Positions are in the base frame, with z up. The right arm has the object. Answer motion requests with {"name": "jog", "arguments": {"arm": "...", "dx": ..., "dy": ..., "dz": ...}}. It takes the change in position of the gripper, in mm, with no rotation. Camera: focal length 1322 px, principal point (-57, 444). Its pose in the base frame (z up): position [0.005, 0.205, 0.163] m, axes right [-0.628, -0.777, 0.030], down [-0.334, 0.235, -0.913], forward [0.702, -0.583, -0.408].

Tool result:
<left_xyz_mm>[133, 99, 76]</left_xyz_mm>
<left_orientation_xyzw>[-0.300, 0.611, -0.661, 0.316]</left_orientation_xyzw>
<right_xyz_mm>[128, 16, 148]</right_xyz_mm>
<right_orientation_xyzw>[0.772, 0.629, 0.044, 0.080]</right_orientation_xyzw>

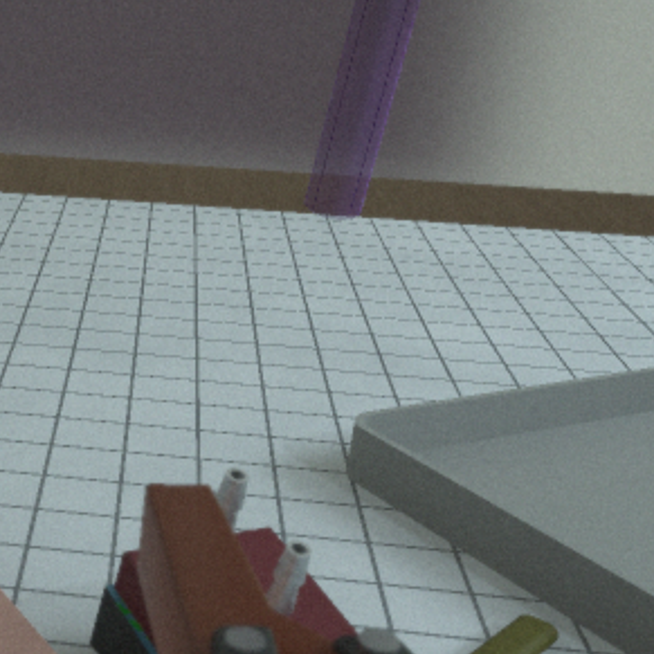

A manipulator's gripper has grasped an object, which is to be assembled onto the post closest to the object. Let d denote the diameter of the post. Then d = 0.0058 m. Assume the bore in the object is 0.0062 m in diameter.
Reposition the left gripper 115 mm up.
{"name": "jog", "arguments": {"arm": "left", "dx": 0, "dy": 0, "dz": 115}}

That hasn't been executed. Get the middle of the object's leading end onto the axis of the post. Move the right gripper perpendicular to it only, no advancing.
{"name": "jog", "arguments": {"arm": "right", "dx": 1, "dy": 2, "dz": 0}}

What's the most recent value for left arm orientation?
[-0.300, 0.611, -0.661, 0.316]
